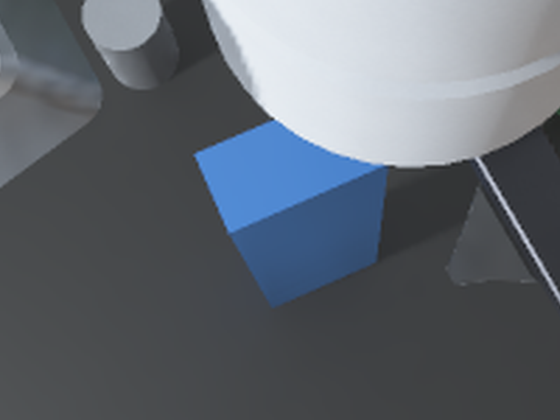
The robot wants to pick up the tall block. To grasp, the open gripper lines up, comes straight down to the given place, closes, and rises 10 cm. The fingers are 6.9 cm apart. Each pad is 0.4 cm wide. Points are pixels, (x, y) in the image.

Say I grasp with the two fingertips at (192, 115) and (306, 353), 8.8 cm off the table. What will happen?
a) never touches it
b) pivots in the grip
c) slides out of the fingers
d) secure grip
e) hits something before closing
d
